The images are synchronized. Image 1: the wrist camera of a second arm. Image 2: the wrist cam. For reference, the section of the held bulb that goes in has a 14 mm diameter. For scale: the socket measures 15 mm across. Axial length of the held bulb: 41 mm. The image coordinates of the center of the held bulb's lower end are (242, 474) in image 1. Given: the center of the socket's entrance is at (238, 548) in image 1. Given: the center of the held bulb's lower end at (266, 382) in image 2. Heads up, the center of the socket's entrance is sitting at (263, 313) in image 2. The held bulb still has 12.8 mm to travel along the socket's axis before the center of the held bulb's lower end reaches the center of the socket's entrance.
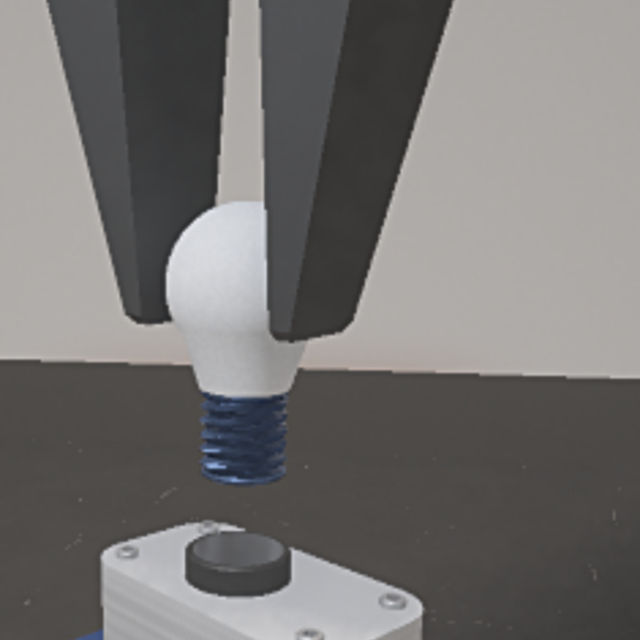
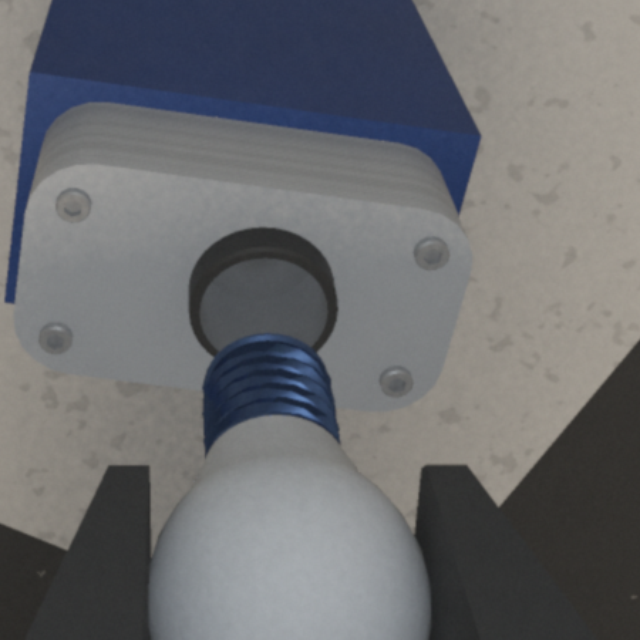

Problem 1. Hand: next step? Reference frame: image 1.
It's lined up and straight, so push it straight in.
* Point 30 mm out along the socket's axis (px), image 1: (241, 367)
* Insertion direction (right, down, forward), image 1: [0.00, 0.95, 0.32]
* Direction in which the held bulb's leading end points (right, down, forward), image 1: [0.00, 0.95, 0.32]
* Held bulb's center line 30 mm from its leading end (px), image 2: (288, 603)
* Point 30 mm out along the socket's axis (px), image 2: (281, 493)
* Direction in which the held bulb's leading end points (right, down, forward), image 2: [0.00, -0.41, 0.91]
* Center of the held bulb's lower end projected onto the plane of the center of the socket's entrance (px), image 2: (259, 314)
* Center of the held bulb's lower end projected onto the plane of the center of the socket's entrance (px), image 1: (241, 549)
